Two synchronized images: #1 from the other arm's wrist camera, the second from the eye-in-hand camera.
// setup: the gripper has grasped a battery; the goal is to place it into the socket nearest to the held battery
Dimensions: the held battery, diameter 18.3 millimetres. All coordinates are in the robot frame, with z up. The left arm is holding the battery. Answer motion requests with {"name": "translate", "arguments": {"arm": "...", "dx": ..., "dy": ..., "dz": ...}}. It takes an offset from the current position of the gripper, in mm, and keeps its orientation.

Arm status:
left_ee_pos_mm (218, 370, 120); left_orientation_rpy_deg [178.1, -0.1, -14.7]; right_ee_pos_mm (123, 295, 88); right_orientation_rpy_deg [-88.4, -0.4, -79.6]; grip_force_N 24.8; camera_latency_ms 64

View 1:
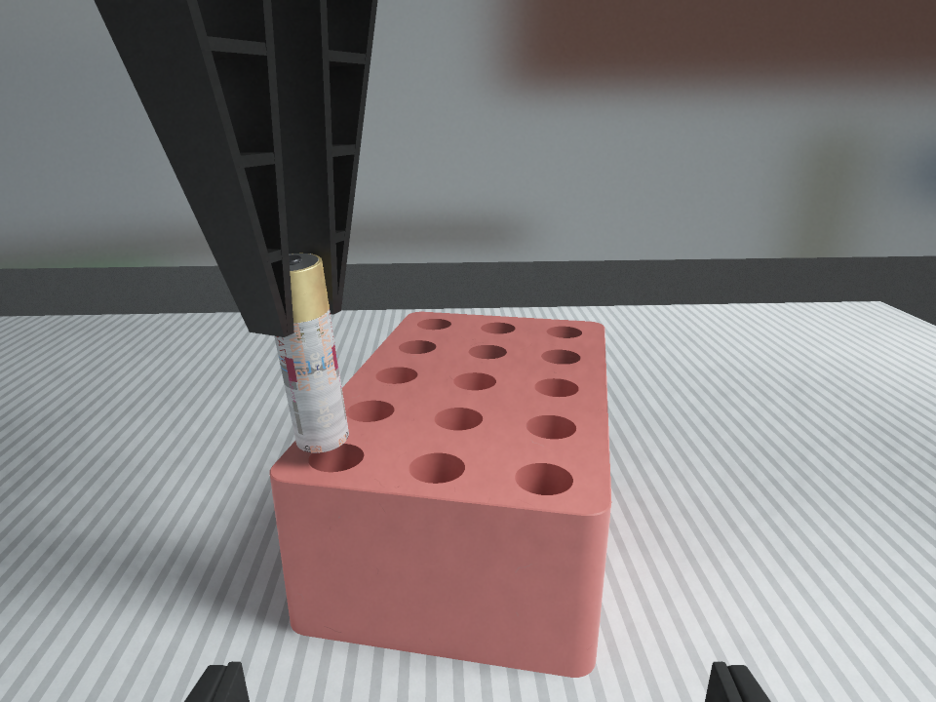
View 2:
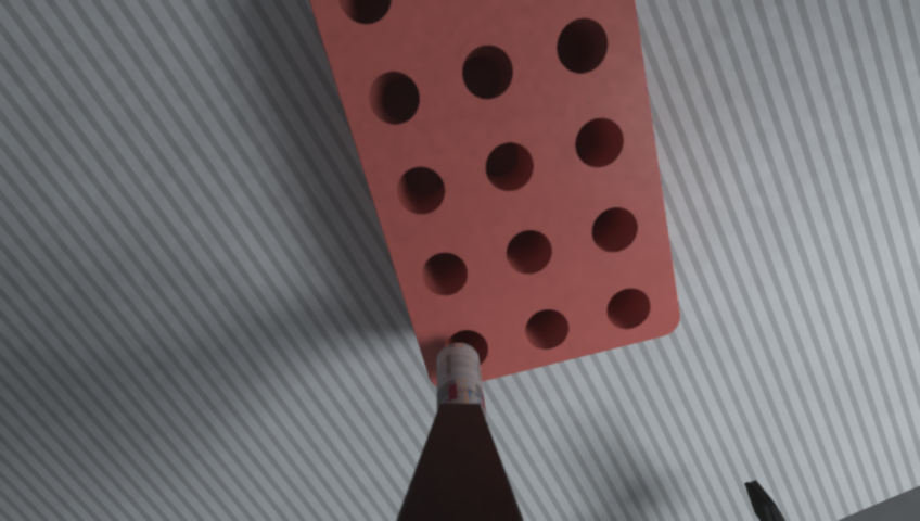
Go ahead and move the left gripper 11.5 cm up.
{"name": "translate", "arguments": {"arm": "left", "dx": 0, "dy": 0, "dz": 115}}
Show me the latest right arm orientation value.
[-88.4, -0.4, -79.6]
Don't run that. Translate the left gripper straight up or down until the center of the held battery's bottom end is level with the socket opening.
{"name": "translate", "arguments": {"arm": "left", "dx": 0, "dy": 0, "dz": -7}}
